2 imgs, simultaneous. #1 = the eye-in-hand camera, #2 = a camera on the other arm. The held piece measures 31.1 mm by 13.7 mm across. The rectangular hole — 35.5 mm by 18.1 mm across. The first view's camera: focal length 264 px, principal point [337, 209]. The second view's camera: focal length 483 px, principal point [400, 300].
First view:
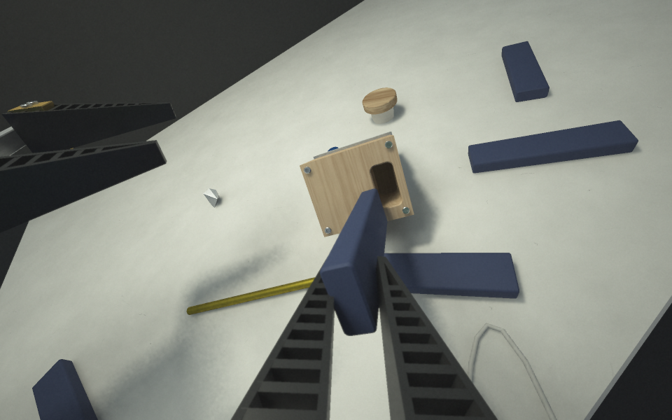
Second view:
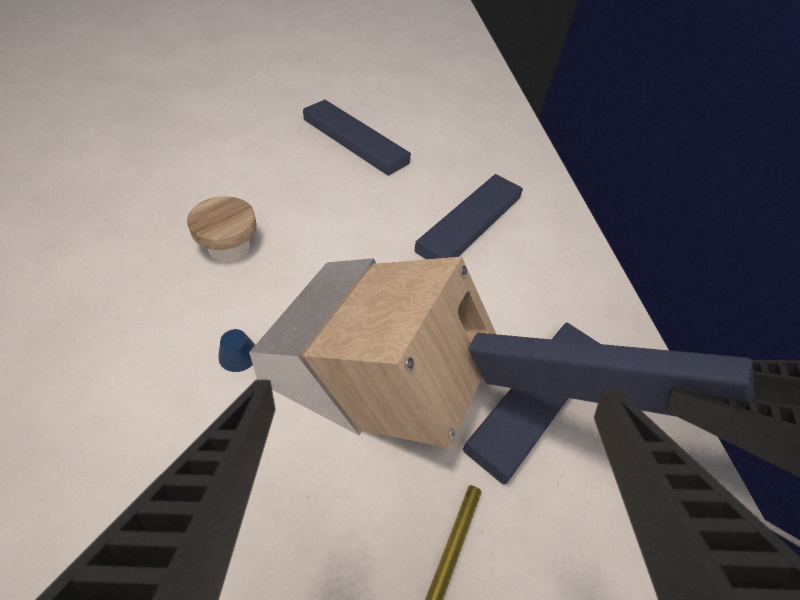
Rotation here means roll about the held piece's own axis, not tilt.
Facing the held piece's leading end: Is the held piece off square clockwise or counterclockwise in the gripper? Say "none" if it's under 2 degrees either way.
clockwise
